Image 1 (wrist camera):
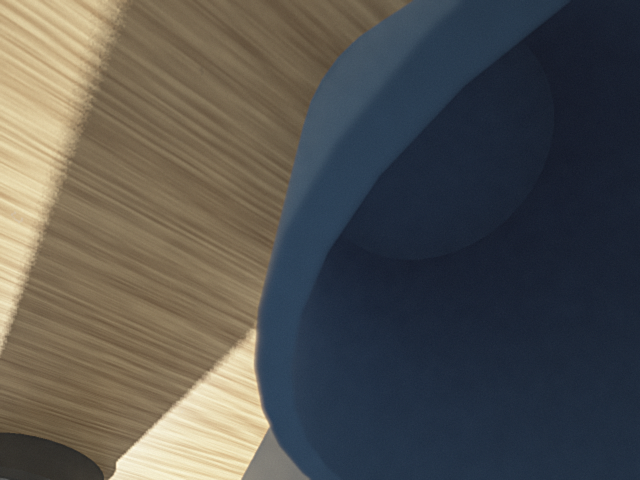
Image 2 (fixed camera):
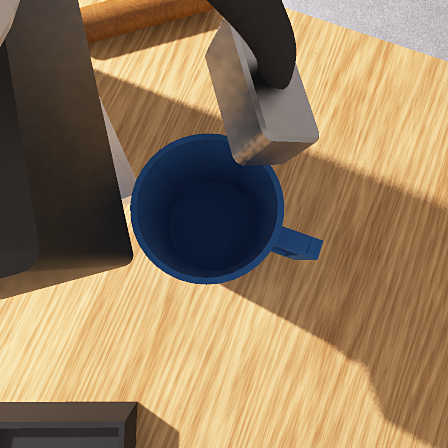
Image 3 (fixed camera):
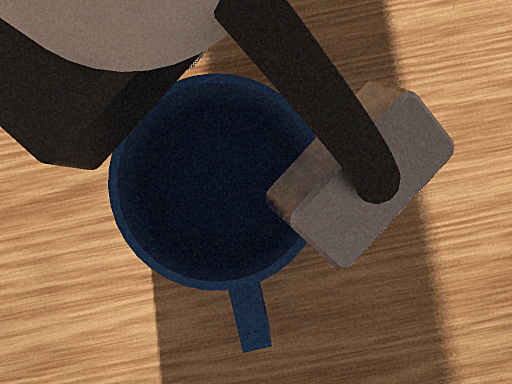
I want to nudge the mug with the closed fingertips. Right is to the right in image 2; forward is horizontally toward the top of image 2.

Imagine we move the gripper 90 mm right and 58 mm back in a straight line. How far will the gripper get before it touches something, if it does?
About 3 mm
